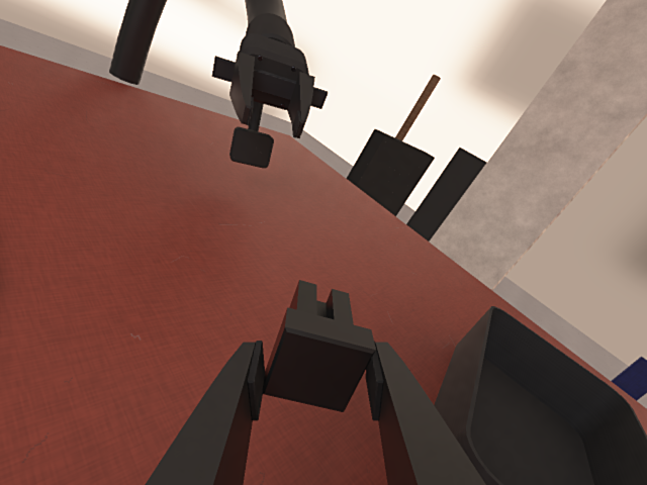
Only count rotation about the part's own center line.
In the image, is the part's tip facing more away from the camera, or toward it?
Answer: away

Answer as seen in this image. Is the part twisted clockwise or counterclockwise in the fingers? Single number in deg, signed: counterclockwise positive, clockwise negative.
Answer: -18

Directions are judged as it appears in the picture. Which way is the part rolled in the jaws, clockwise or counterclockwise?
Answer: clockwise
